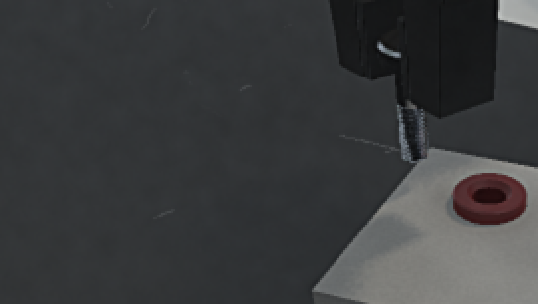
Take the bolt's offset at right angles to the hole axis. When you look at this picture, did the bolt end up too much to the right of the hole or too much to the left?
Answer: left
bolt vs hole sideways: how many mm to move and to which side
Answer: 16 mm, right
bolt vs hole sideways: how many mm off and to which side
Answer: 16 mm, left
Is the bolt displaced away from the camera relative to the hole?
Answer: Yes
